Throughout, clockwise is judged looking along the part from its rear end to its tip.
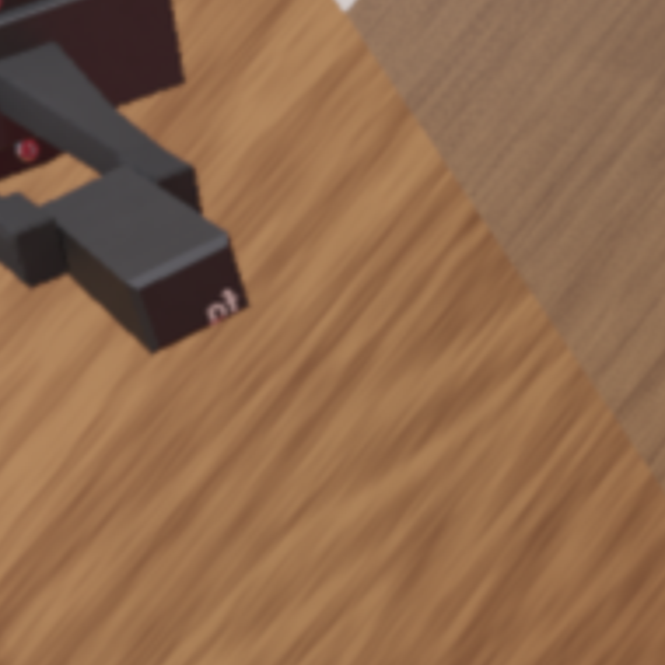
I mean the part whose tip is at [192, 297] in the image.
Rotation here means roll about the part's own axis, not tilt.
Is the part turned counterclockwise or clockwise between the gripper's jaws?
clockwise
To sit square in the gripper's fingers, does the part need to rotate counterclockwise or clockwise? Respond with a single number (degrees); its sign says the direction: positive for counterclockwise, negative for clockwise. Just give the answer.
6
